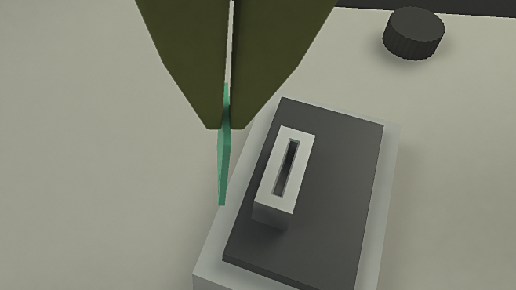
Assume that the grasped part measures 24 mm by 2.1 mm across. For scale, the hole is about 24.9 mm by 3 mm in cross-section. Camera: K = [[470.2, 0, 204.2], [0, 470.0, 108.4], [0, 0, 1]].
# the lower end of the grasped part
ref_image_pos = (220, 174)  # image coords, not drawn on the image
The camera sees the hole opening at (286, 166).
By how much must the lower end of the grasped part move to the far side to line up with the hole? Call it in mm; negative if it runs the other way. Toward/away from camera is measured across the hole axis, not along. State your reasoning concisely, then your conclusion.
Leading end at (220, 174), hole at (286, 166)
Gap along the axis ≈ 10.3 mm
Pushed straight in, it lands at (219, 189)
Its miss has a component of 34.2 px to the near side
Scale that way ≈ 2.38 px/mm
Offset = 34.2 / 2.38 = 14.4 mm
So: 14.4

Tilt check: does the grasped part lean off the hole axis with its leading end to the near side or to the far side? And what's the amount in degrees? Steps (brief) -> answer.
If it were straight, the grasped part would be seen about 32° from end-on
It's seen about 34° from end-on
Its tail end leans 34 - 32 = 2° to the far side, so its leading end points to the near side
So: near side, 2°

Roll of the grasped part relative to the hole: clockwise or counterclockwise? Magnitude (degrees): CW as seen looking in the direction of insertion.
counterclockwise, 21°

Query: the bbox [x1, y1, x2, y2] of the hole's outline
[272, 139, 298, 196]

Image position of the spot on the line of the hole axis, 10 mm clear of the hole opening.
(290, 151)

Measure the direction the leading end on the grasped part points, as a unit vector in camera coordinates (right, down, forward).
[-0.02, 0.67, 0.74]

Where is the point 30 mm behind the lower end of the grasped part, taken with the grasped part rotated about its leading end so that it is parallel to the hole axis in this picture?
(223, 119)
